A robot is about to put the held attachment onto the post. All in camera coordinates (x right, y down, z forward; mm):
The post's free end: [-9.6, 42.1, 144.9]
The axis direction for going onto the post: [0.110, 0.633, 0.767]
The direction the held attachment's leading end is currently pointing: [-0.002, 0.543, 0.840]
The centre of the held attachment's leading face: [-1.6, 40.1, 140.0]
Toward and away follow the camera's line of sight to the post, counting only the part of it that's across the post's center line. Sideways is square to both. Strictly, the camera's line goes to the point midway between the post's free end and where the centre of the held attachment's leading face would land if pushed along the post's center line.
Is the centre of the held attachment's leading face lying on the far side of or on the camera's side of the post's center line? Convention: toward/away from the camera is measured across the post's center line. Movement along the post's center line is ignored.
Camera's side

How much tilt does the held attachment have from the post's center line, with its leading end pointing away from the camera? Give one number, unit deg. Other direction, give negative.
8

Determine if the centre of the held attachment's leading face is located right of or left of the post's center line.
Right

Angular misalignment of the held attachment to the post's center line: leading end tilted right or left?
Left
